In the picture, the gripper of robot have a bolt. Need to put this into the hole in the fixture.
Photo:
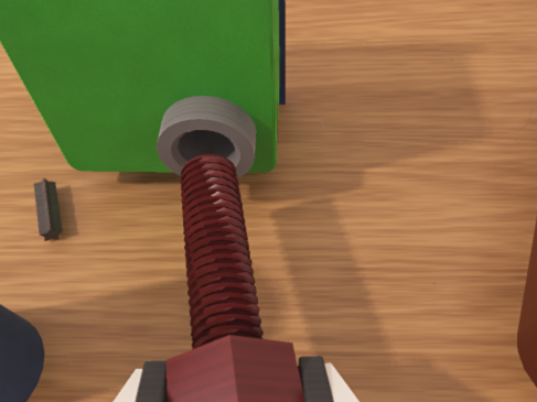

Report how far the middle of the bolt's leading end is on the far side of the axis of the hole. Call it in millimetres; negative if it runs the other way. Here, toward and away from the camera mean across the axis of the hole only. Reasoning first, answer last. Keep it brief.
Tip at (208, 173), hole at (205, 153)
Gap along the axis ≈ 6.1 mm
Pushed straight in, it lands at (210, 159)
Its miss has a component of 5.0 px further from the camera
Scale that way ≈ 1.81 px/mm
Offset = 5.0 / 1.81 = 2.8 mm
Answer: 2.8
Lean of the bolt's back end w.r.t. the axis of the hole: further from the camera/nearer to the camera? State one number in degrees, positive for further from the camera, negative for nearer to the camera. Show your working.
If it were straight, the bolt would be seen about 52° from end-on
It's seen about 46° from end-on
Its back end leans 52 - 46 = 6° nearer to the camera, so its tip points further from the camera
Answer: -6
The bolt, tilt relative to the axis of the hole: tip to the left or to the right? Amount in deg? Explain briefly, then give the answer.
Tip at (208, 173)
50 mm back along its center line: (223, 299)
If it were straight, that would be at (189, 307)
The difference has a component of 31.6 px to the right
At about 3.49 px/mm, that's 31.6 / 3.49 = 9.1 mm
Its back end leans asin(9.1 / 50) = 10° that way, so its tip points to the left
Answer: Left, 10°
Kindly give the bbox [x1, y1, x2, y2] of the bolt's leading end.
[182, 154, 233, 190]
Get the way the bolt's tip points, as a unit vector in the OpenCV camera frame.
[-0.15, -0.75, 0.64]
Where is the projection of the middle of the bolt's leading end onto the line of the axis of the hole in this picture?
(203, 167)
